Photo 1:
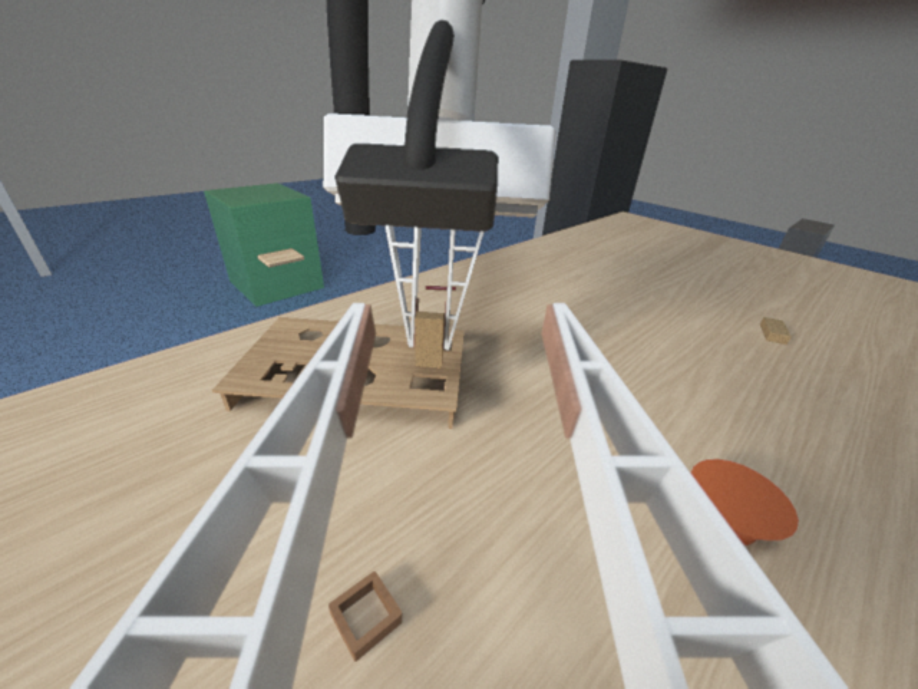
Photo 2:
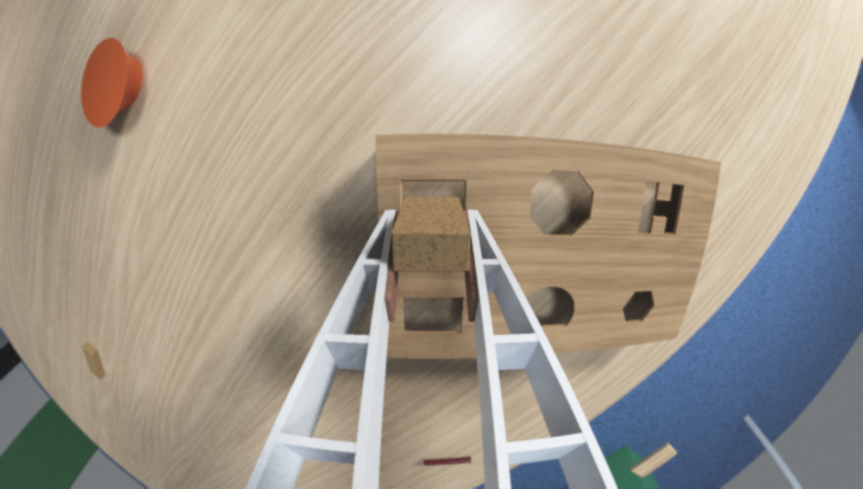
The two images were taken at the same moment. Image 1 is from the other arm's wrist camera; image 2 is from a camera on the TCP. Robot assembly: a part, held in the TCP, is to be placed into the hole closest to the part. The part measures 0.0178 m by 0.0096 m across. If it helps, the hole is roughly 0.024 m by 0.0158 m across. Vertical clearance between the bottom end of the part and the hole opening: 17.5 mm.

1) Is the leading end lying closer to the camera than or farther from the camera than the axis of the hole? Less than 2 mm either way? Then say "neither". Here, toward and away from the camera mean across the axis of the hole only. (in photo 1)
neither

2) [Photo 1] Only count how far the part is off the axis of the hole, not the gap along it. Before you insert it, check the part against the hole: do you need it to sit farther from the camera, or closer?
Farther
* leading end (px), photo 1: (429, 363)
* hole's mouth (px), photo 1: (428, 382)
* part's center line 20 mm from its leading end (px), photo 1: (429, 338)
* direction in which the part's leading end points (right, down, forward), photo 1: [-0.05, 0.84, 0.55]
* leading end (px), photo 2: (431, 210)
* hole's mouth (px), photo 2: (433, 201)
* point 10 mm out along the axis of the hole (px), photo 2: (433, 208)
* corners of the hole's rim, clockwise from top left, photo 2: (401, 181), (464, 181), (463, 221), (402, 221)
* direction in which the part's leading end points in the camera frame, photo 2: [0.01, -0.35, 0.94]
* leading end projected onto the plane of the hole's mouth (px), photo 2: (432, 199)
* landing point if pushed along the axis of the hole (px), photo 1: (429, 383)
